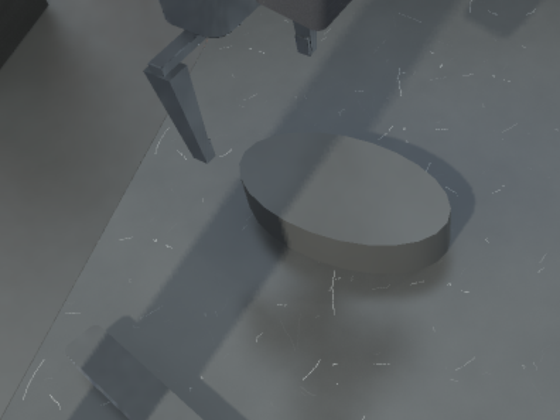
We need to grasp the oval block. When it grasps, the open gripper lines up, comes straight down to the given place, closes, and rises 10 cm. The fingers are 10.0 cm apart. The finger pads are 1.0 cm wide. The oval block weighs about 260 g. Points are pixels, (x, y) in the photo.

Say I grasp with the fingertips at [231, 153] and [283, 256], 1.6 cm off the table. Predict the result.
It slips out as the fingers close.
